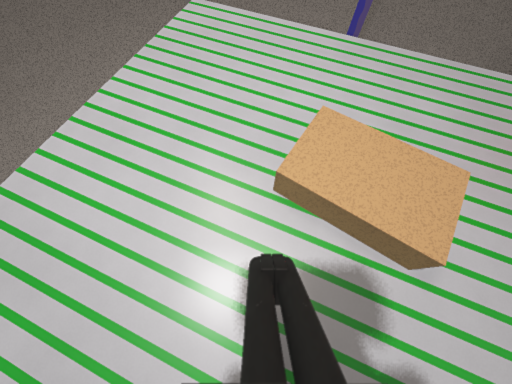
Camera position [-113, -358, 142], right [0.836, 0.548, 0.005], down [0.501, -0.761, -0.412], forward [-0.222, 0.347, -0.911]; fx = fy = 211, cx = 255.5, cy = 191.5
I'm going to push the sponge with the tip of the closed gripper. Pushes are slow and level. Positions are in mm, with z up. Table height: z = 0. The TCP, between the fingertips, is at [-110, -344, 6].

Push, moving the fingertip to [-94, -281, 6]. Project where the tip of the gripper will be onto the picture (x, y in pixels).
[338, 202]

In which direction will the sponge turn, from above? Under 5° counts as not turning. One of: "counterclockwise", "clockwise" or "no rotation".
no rotation

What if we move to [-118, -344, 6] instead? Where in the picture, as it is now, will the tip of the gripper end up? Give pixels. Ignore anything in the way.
[261, 262]

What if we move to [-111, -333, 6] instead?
[279, 251]

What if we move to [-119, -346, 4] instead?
[257, 263]
